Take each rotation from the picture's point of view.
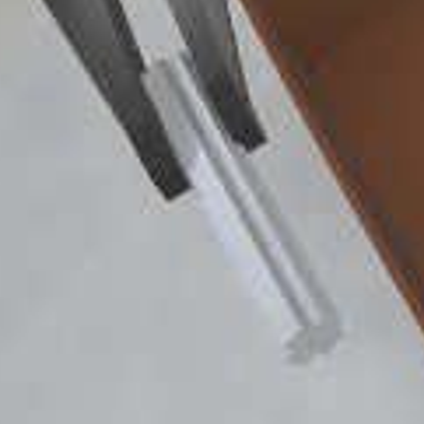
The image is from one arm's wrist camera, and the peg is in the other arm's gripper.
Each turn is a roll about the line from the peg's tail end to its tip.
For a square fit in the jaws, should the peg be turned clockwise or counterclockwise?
Clockwise
